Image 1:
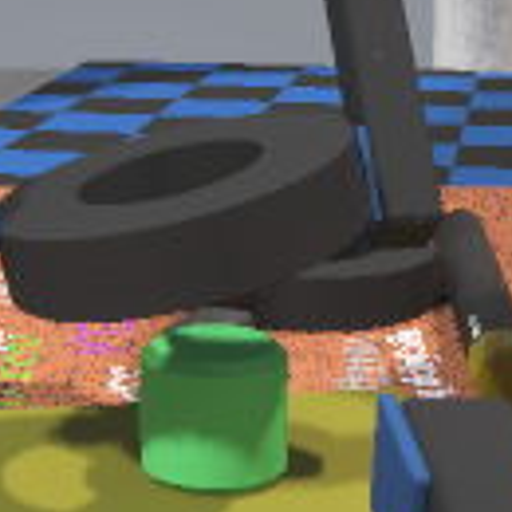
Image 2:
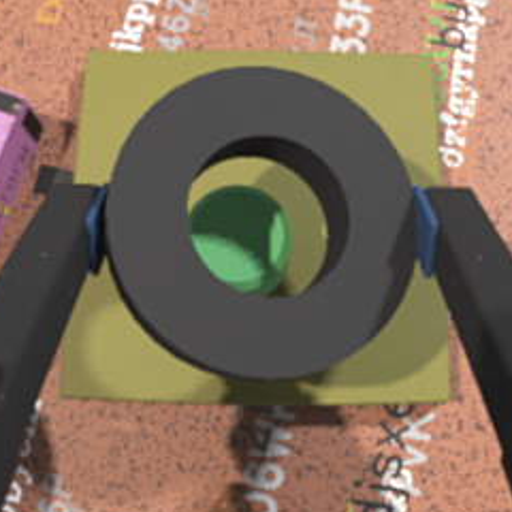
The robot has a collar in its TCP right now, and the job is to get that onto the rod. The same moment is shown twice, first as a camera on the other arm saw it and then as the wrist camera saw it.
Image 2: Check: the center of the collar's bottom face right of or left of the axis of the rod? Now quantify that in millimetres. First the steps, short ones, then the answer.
Lower end at (253, 230), rod at (236, 235)
Gap along the axis ≈ 15.9 mm
Pushed straight on, it lands at (254, 246)
Its miss has a component of 17.7 px right
Scale that way ≈ 4.38 px/mm
Offset = 17.7 / 4.38 = 4.0 mm
=> right, 4.0 mm
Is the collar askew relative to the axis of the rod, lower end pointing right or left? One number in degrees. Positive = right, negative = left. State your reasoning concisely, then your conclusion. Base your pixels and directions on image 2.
Lower end at (253, 230)
10 mm back along its center line: (265, 219)
If it were straight, that would be at (253, 219)
The difference has a component of 12.2 px right
At about 5.11 px/mm, that's 12.2 / 5.11 = 2.4 mm
Its top leans asin(2.4 / 10) = 14° that way, so its lower end points left
=> -14
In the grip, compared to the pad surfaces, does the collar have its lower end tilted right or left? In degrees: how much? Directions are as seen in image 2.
left, 14°
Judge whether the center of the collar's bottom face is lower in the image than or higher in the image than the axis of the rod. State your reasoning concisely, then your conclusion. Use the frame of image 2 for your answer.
Lower end at (253, 230), rod at (236, 235)
Gap along the axis ≈ 15.9 mm
Pushed straight on, it lands at (254, 246)
Its miss has a component of 11.1 px down in the image
Scale that way ≈ 4.27 px/mm
Offset = 11.1 / 4.27 = 2.6 mm
=> lower
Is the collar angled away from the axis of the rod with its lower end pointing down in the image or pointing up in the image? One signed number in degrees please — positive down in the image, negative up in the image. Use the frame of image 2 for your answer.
0
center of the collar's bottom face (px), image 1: (188, 250)
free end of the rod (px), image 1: (214, 343)
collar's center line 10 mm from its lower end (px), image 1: (174, 194)
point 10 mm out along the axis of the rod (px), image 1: (214, 286)
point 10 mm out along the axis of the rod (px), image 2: (235, 225)
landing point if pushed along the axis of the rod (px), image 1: (188, 339)
